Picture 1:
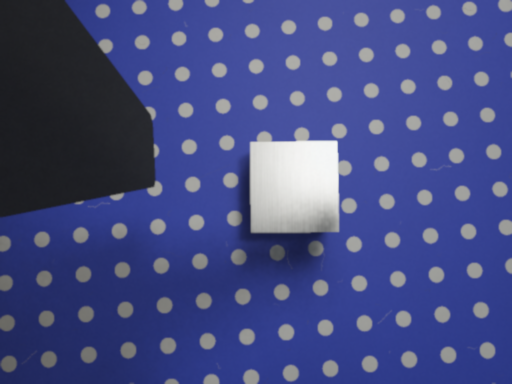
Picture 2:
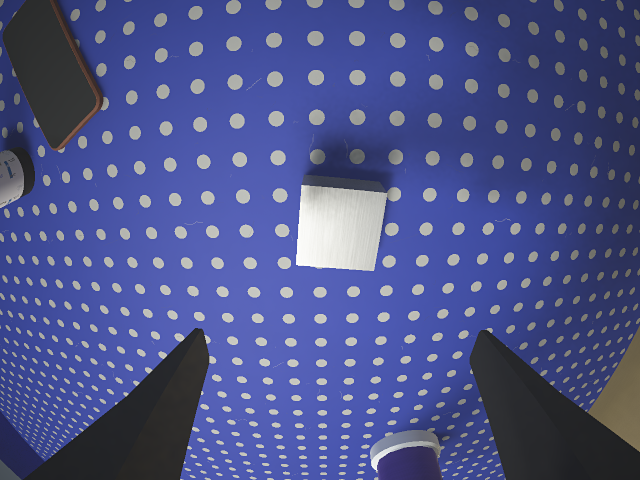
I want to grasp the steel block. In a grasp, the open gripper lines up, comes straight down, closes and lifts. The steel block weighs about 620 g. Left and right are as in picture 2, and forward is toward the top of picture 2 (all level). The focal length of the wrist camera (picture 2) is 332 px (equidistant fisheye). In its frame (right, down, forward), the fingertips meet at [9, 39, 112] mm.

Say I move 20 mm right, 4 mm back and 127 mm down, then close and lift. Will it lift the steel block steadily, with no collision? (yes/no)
yes

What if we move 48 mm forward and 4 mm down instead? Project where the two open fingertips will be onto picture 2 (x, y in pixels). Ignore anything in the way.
[185, 215] and [501, 223]

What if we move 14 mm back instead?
[213, 370] and [464, 370]

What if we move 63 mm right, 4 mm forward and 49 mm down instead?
[366, 269] and [539, 268]

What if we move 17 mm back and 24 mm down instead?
[228, 337] and [446, 338]
